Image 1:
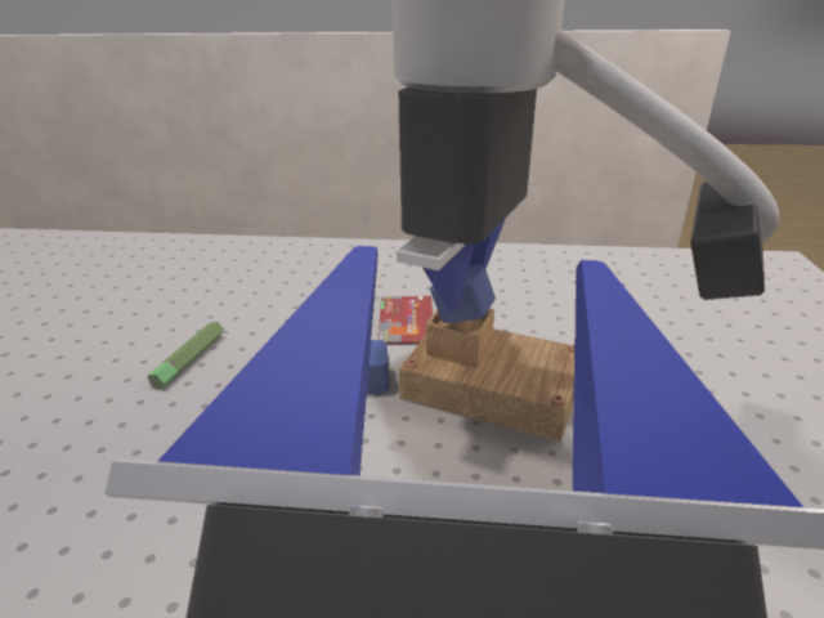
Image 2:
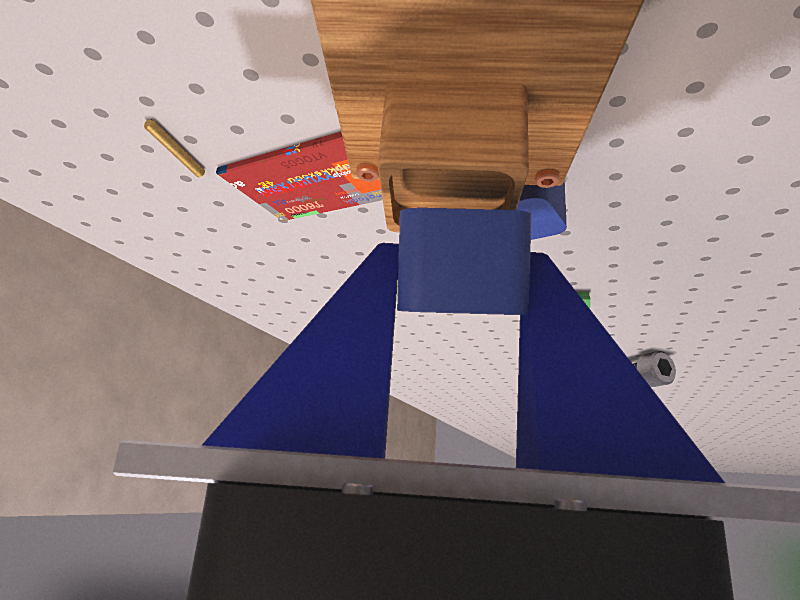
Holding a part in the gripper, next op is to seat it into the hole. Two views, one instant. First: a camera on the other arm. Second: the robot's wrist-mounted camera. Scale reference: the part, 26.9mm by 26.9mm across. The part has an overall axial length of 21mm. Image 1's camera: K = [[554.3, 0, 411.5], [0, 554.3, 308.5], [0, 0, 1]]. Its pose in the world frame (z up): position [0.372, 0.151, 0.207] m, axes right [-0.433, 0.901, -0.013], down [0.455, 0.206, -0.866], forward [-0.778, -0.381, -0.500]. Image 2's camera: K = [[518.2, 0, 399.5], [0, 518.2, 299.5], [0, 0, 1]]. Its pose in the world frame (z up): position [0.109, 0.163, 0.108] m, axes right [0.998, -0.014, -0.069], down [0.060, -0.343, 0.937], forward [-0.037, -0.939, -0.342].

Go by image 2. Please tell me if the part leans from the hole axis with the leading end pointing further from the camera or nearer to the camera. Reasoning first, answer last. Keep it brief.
If it were straight, the part would be seen about 61° from end-on
It's seen about 82° from end-on
Its rear end leans 82 - 61 = 21° further from the camera, so its leading end points nearer to the camera
So: Nearer

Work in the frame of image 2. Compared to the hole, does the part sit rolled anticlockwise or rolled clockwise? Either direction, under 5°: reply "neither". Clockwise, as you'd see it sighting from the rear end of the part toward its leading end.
neither

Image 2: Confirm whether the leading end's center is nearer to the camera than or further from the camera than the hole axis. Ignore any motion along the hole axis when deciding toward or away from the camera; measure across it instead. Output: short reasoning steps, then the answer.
Image 2: leading end at (461, 218), hole at (449, 203)
Image 1: leading end at (468, 309), hole at (461, 316)
Let g be the gap along the axis, d the offset away from image 2's camera, and s the offset to the right in image 2
s ≈ 2.8 mm
In image 2 it looks 3.1 mm out along the axis: 0.86 g + 0.51 d - 0.01 s = 3.1
In image 1 it looks 4.3 mm across the axis (right is positive): -0.96 d - 0.28 s = 4.3
Solving: g = 6.8 mm, d = -5.3 mm
So: Nearer

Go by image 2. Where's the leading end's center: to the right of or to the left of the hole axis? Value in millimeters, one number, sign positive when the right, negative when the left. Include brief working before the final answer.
Leading end at (461, 218), hole at (449, 203)
Gap along the axis ≈ 6.8 mm
Pushed straight in, it lands at (462, 191)
Its miss has a component of 12.0 px to the right
Scale that way ≈ 4.35 px/mm
Offset = 12.0 / 4.35 = 2.8 mm
So: +2.8
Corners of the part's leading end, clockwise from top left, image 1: (457, 301), (498, 295), (482, 319), (438, 324)
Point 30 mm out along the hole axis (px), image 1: (462, 269)
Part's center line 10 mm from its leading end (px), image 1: (463, 294)
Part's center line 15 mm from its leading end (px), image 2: (459, 286)
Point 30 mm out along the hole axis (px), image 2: (444, 324)
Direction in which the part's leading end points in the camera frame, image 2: [0.03, -1.00, -0.02]
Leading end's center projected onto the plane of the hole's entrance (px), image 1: (468, 320)
